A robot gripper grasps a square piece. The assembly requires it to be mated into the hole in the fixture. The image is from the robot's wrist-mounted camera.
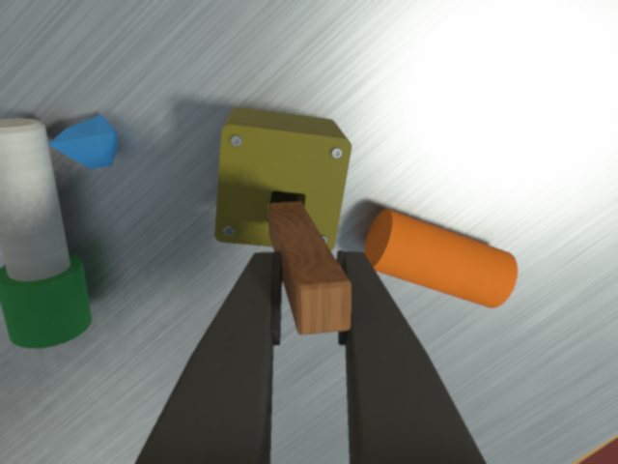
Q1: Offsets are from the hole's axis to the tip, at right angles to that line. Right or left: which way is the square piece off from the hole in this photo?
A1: It's off to the left.

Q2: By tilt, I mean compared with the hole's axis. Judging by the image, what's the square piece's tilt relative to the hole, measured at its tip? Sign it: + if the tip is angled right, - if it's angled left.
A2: -6°

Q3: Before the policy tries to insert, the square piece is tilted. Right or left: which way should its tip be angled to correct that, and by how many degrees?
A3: Right, 6 degrees

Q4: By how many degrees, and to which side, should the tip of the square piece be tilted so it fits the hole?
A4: 6° to the right

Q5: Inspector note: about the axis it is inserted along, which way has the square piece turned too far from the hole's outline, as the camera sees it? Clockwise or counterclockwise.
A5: counterclockwise

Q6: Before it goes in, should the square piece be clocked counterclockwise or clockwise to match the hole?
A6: clockwise

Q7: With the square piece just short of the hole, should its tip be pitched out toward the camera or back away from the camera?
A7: Out toward the camera

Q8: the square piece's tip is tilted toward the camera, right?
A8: no
